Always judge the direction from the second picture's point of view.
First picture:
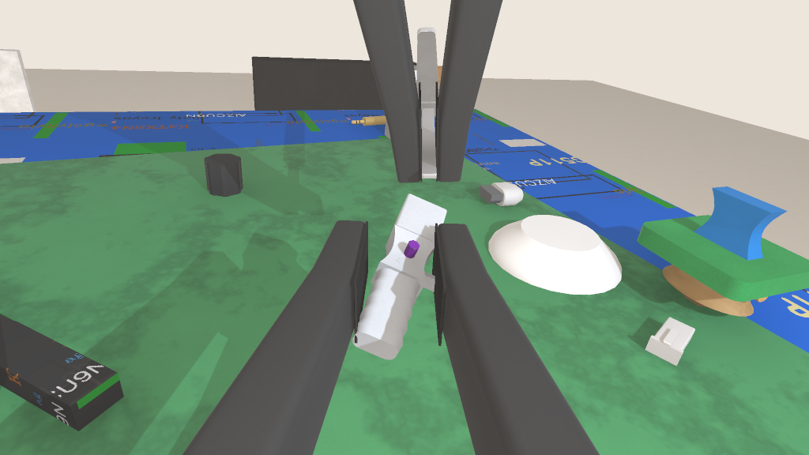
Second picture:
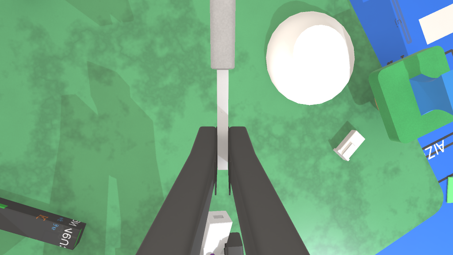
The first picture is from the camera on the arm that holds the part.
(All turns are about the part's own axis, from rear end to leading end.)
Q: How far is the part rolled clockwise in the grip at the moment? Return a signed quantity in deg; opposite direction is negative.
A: -17.6
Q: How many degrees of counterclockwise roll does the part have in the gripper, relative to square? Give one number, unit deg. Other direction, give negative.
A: 17.6
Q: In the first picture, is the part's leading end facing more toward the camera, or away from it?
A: away
